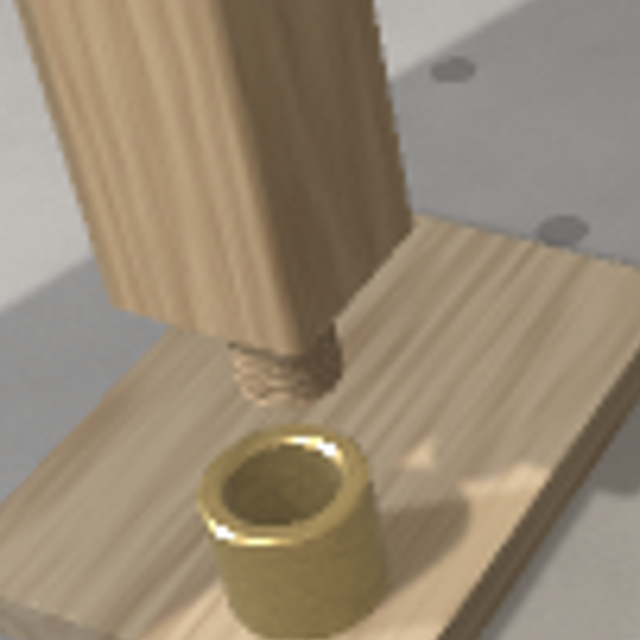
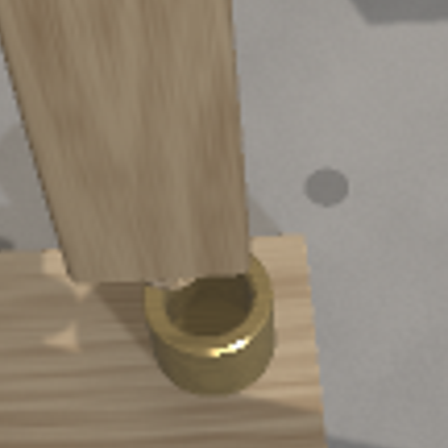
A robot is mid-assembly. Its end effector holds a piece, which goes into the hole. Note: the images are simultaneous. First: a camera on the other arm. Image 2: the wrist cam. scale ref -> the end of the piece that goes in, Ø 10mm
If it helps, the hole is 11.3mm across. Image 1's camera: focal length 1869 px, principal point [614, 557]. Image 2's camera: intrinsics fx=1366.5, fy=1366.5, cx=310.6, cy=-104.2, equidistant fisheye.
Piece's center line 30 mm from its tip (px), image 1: [222, 95]
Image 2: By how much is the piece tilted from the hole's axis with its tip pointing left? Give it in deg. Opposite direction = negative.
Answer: 0
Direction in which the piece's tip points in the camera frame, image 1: [0.06, 0.69, 0.73]
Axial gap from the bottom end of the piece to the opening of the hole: 9.9 mm
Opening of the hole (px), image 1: [282, 480]
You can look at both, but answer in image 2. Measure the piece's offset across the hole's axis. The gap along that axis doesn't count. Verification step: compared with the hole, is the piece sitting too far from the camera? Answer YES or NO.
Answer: YES
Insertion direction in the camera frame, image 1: [0.06, 0.69, 0.73]
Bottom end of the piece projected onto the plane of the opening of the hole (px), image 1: [310, 454]
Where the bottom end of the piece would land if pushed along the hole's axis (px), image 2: [174, 292]
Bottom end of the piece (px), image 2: [167, 255]
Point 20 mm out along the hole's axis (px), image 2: [196, 216]
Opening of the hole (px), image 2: [207, 294]
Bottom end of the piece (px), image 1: [291, 376]
